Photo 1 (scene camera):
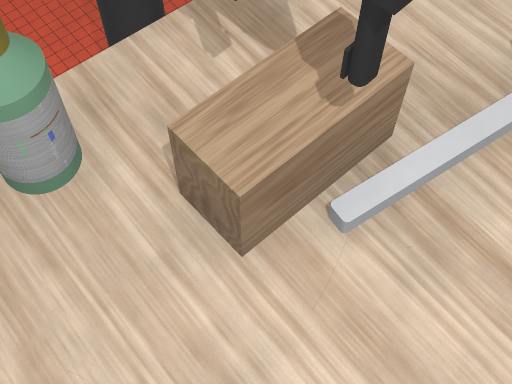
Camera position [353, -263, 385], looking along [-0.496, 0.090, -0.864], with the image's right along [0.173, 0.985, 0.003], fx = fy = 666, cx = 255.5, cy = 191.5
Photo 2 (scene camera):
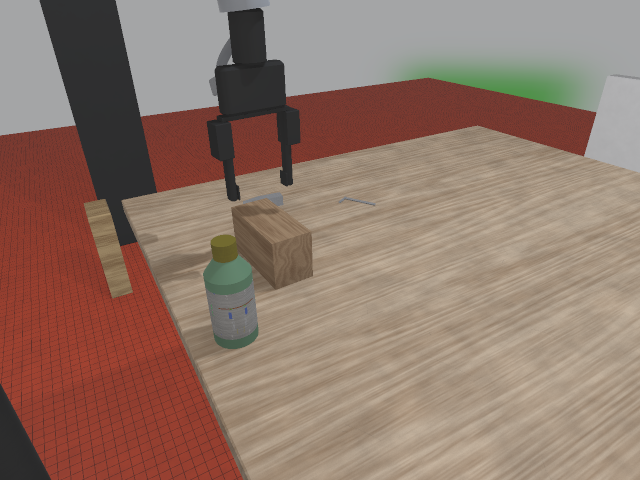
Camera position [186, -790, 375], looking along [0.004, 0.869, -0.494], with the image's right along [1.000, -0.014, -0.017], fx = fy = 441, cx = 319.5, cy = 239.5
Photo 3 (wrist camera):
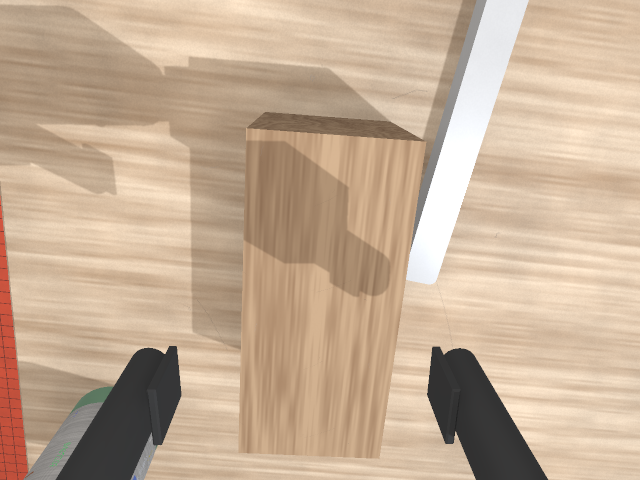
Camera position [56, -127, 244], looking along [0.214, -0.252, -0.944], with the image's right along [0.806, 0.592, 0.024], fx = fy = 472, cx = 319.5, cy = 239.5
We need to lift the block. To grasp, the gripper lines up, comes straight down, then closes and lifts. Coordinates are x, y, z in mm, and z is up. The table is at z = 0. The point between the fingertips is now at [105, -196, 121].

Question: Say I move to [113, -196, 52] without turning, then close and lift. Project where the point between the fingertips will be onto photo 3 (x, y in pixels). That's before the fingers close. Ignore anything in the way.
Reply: [320, 288]

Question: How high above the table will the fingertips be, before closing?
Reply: 52 mm

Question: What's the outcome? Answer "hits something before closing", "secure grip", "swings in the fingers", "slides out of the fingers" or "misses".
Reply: secure grip

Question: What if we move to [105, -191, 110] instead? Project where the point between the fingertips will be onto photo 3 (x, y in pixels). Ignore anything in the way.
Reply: [314, 339]
